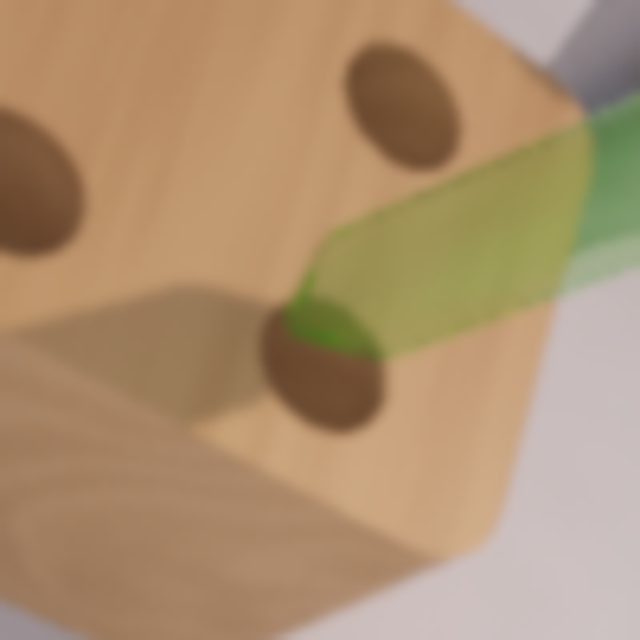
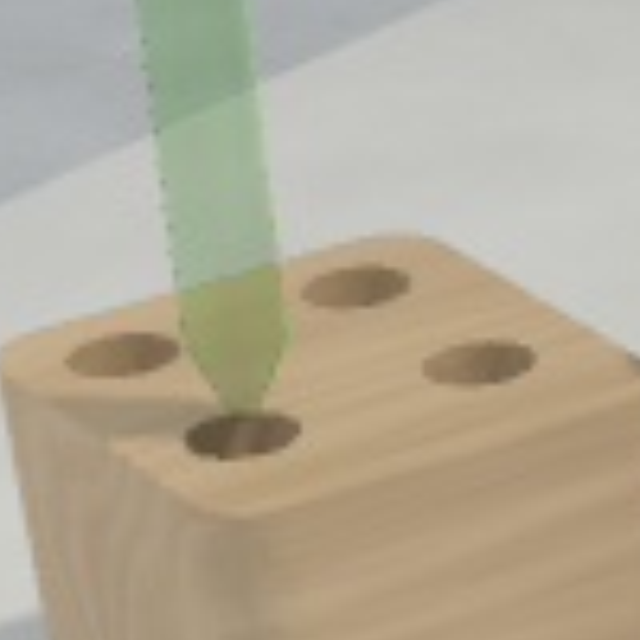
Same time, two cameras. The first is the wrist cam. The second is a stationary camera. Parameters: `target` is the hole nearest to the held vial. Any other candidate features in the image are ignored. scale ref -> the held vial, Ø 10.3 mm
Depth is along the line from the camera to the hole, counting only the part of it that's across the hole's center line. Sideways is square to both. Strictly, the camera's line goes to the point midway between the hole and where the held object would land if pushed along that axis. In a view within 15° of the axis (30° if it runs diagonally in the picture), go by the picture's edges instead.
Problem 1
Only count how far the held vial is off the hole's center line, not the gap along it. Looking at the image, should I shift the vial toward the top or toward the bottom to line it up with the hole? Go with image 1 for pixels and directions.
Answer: Shift it toward the bottom of the image.
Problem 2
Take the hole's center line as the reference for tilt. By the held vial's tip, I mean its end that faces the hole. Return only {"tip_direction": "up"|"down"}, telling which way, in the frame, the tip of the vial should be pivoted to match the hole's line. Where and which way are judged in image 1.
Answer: {"tip_direction": "down"}
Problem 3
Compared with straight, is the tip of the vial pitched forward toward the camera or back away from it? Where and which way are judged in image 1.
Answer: The tip is pitched forward toward the camera.
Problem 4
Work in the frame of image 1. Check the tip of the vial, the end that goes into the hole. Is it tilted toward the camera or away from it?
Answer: Toward the camera
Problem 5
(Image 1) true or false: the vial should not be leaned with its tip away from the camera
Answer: false
